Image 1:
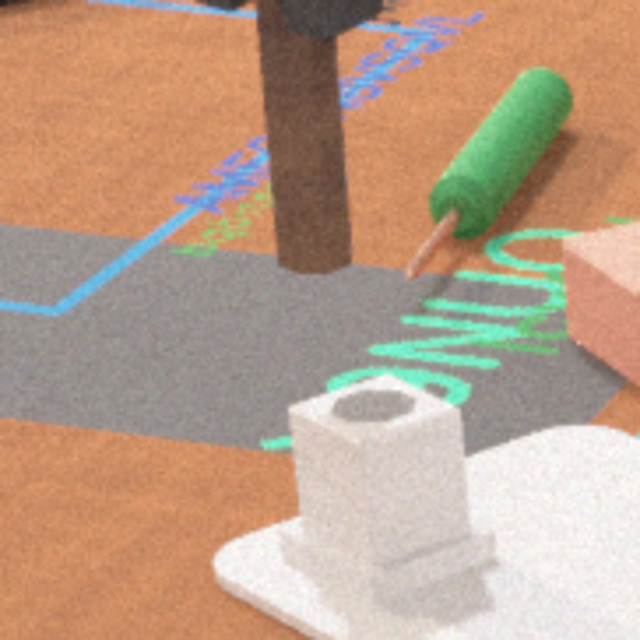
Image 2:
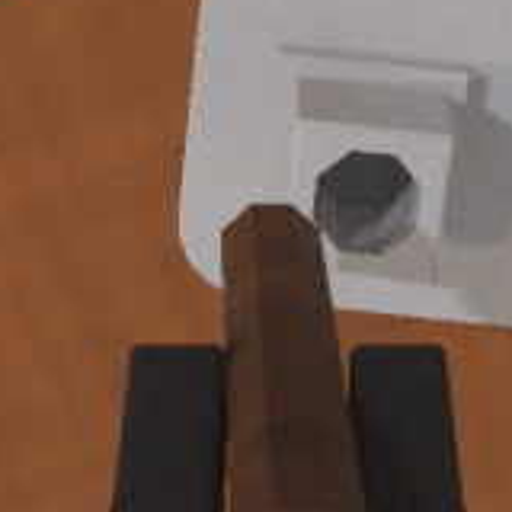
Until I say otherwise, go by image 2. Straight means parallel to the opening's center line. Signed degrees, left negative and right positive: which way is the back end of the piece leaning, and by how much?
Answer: +2°
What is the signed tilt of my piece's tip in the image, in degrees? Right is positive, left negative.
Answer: -2°
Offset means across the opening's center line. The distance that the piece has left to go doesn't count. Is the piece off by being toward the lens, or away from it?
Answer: Toward the lens, 1.1 mm.
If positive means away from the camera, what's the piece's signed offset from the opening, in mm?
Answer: -1.1 mm
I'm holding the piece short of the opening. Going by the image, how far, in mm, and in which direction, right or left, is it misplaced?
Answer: 8.4 mm, left
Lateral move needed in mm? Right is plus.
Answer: 8.4 mm
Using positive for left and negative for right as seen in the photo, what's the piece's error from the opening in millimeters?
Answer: +8.4 mm
